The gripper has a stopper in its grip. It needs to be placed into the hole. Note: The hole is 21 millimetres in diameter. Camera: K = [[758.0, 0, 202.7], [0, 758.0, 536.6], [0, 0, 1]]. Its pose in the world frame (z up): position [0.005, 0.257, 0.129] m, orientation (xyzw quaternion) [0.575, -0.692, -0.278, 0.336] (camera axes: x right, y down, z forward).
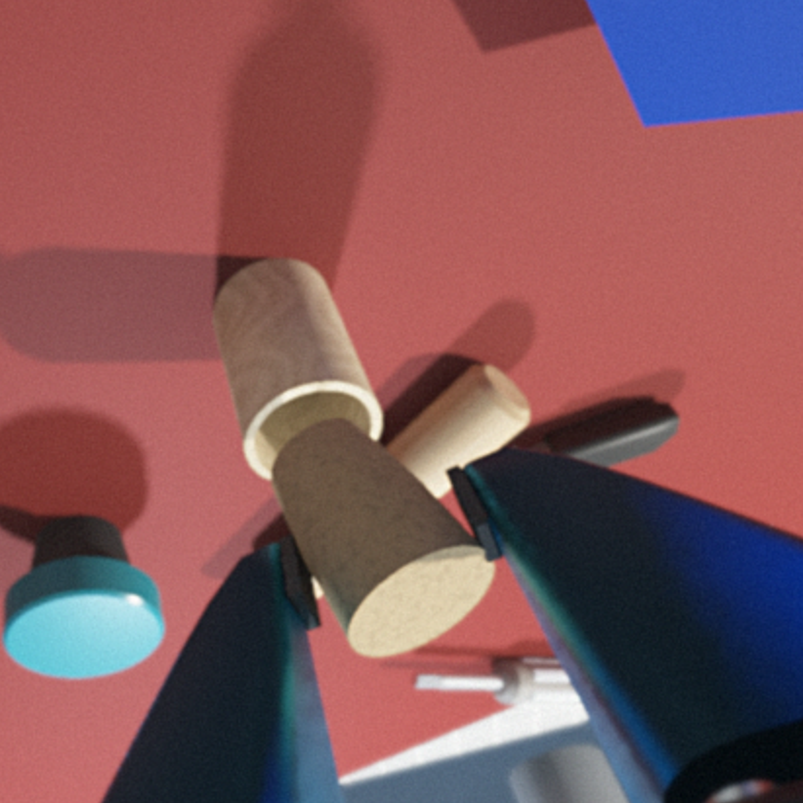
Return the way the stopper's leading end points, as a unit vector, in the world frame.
[-0.04, 0.22, -0.97]
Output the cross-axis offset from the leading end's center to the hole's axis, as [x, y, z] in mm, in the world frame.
[-6.4, -1.9, 0.0]
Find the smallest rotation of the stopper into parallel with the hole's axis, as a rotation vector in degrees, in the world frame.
[-13, -2, 0]
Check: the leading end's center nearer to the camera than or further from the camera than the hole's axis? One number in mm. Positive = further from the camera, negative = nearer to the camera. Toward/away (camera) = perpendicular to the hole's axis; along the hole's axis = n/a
-6.6
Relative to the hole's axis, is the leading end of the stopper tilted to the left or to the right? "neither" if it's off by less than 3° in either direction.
left
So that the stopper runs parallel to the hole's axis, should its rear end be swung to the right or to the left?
left
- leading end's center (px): [318, 461]
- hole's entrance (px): [313, 436]
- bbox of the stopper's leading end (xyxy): [270, 418, 366, 501]
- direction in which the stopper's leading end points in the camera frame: [-0.35, -0.69, 0.63]
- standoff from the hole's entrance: 11.8 mm
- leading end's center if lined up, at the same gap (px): [330, 486]
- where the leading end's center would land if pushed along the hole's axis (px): [301, 411]
